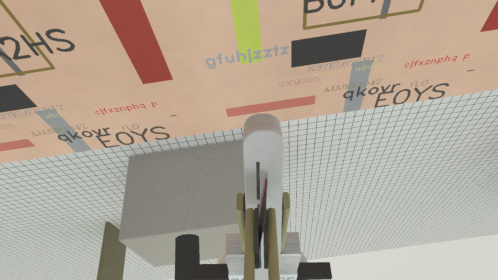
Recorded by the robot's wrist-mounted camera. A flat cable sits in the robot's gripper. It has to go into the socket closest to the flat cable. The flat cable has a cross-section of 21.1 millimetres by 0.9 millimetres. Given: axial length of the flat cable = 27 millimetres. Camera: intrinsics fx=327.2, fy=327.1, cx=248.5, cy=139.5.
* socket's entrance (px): (258, 181)
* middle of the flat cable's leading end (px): (263, 189)
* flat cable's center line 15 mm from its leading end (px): (262, 213)
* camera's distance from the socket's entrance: 15.1 cm
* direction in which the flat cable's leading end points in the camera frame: [0.07, -0.57, 0.82]
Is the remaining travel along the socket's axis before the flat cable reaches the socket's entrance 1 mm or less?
yes
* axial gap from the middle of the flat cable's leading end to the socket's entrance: 0.9 mm
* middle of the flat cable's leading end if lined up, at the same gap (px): (258, 182)
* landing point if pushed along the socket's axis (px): (263, 188)
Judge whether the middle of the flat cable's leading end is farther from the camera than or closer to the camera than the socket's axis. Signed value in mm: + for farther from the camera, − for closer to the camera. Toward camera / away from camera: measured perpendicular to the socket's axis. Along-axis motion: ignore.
+4.0
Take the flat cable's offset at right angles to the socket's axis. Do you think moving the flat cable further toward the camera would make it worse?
No
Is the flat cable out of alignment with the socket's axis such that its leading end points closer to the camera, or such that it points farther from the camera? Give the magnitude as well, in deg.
3 degrees closer
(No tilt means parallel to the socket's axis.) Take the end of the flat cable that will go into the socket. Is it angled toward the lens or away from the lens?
Toward the lens
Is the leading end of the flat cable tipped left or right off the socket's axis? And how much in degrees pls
4 degrees right
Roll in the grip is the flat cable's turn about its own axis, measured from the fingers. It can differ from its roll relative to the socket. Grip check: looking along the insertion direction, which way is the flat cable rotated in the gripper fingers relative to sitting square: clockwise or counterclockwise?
Clockwise
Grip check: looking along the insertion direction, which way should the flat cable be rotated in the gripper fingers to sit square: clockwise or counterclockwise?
Counterclockwise
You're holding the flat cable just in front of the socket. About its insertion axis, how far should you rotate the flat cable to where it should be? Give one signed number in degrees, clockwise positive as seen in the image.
-8°
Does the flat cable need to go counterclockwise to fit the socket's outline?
Yes
